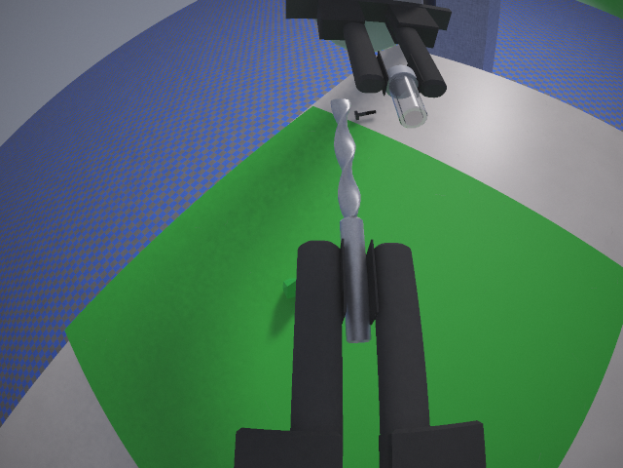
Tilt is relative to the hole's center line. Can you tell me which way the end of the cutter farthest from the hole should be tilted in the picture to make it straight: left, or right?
Right
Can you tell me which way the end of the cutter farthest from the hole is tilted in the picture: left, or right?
Left
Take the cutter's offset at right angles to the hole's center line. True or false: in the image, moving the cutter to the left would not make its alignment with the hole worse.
False
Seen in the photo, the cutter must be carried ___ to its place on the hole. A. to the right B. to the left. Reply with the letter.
A
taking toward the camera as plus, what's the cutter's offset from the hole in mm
+16 mm
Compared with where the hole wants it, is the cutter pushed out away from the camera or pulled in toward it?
Pulled in
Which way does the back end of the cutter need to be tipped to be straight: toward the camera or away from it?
The back end needs to be tipped toward the camera.
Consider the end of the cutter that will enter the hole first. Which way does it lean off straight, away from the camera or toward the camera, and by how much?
Toward the camera, 13°
